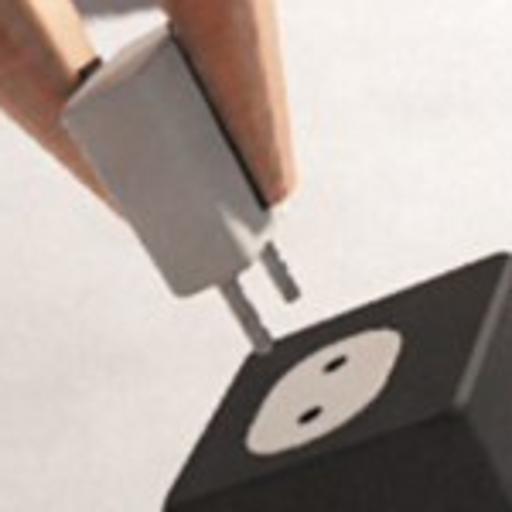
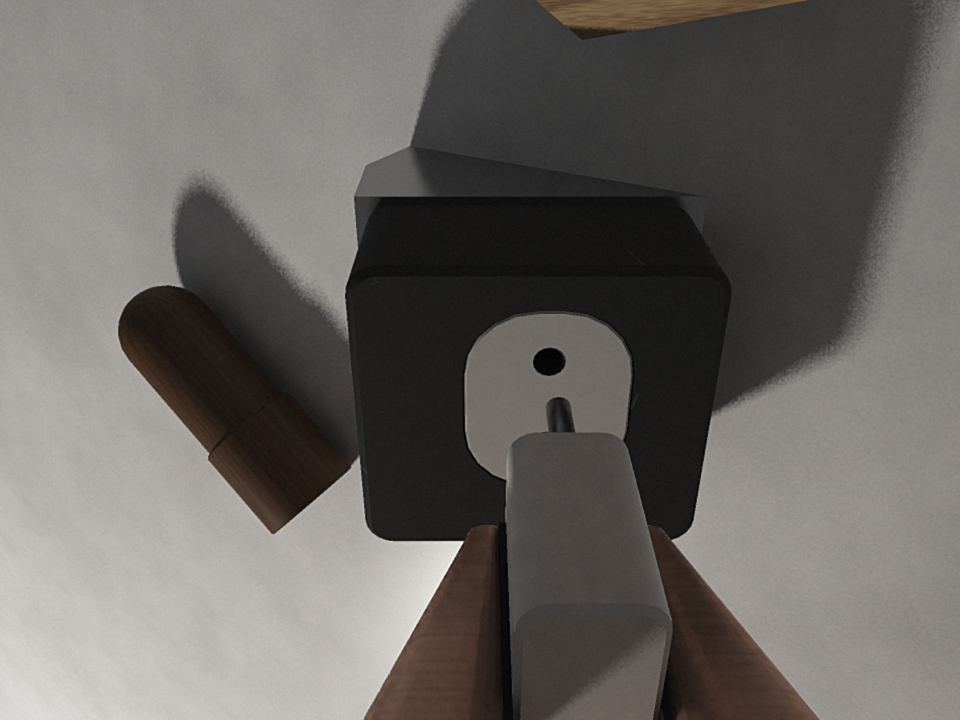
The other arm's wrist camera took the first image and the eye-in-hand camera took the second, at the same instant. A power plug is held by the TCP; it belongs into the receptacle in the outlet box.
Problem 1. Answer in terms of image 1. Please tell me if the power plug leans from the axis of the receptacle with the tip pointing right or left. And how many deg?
0 degrees
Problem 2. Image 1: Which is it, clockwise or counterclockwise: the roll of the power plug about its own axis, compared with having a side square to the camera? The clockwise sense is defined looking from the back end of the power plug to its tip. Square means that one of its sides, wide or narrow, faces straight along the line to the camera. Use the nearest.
clockwise
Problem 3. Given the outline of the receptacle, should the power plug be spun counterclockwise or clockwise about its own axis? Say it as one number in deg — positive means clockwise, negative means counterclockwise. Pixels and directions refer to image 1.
0
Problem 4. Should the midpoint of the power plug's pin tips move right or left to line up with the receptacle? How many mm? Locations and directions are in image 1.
0.5 mm right
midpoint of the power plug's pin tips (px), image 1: x=280, y=323
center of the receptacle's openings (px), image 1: x=322, y=389
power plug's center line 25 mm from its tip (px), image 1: x=210, y=203
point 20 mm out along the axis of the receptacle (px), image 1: x=270, y=301
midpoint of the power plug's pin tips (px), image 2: x=555, y=451
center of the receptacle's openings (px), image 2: x=547, y=404
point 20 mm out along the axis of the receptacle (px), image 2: x=555, y=468
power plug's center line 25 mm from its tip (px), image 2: x=568, y=550
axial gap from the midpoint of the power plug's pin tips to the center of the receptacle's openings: 15.5 mm
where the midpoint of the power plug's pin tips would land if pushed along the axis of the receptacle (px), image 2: x=549, y=402
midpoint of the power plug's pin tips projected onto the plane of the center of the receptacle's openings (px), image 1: x=320, y=391
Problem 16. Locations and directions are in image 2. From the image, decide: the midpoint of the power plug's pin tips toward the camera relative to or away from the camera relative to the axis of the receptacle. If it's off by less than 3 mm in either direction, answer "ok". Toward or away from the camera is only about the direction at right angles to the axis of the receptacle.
ok
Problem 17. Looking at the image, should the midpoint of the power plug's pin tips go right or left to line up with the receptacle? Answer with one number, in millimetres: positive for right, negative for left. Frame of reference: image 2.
-0.4
